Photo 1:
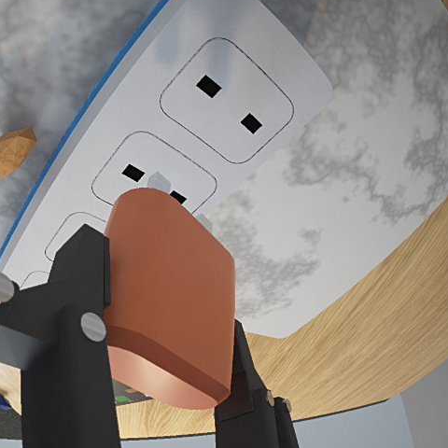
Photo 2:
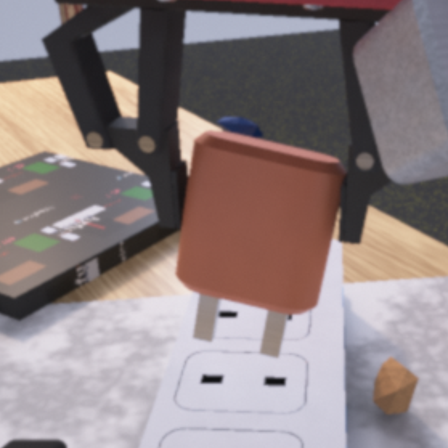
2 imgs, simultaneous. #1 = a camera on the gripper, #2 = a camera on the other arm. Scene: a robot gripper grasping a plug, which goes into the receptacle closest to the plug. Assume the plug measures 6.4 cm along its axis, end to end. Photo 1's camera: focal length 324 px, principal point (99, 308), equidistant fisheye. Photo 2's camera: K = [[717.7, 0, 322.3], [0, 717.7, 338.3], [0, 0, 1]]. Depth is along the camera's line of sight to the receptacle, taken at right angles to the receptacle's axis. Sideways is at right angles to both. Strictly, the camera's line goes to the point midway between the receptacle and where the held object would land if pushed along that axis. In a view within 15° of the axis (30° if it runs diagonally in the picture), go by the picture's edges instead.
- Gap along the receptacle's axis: 20.5 mm
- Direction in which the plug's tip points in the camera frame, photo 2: [-0.21, 0.91, 0.37]
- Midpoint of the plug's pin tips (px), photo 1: (182, 200)
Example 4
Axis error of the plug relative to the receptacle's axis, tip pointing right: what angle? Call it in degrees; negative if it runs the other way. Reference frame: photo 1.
14
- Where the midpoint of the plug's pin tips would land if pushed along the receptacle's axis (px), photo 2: (238, 397)
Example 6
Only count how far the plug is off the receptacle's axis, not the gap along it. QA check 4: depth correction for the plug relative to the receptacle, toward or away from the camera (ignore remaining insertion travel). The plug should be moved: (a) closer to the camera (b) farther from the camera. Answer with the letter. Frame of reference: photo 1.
b
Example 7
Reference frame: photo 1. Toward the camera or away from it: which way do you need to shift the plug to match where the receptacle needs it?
Away
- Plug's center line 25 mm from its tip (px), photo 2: (249, 274)
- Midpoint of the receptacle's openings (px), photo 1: (155, 186)
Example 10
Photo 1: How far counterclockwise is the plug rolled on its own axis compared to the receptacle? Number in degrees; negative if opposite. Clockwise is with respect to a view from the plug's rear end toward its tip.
-7
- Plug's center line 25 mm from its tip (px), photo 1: (175, 253)
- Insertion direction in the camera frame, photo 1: [0.00, -0.82, 0.57]
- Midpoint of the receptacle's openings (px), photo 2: (243, 380)
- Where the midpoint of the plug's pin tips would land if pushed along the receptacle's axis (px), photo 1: (172, 169)
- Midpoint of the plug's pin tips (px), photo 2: (236, 346)
